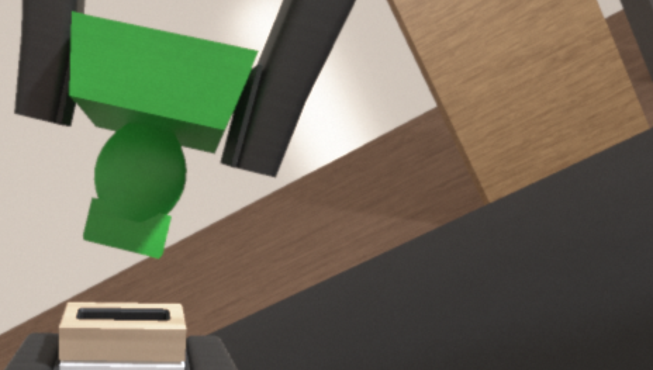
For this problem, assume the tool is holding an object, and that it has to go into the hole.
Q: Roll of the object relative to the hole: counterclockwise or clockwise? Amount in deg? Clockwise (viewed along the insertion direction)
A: clockwise, 7°
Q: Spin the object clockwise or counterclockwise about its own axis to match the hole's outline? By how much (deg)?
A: counterclockwise, 7°
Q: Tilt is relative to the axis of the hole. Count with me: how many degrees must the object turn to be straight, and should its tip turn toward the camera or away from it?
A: 14 degrees, away from the camera.
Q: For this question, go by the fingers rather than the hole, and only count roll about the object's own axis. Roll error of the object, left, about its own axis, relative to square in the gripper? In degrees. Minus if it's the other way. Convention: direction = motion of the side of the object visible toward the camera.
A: +7
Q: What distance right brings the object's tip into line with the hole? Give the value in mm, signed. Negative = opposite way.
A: 0
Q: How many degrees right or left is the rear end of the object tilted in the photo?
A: 13° right.
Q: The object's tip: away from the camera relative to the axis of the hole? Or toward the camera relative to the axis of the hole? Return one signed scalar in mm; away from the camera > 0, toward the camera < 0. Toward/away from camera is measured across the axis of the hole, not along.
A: +7
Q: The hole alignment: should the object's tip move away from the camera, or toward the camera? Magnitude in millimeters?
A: toward, 7 mm
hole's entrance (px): (123, 313)
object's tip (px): (122, 249)
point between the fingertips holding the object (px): (146, 145)
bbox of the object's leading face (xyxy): [83, 240, 159, 258]
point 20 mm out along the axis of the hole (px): (124, 223)
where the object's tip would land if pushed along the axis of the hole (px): (121, 301)
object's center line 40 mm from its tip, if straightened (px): (124, 60)
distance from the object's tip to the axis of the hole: 7 mm
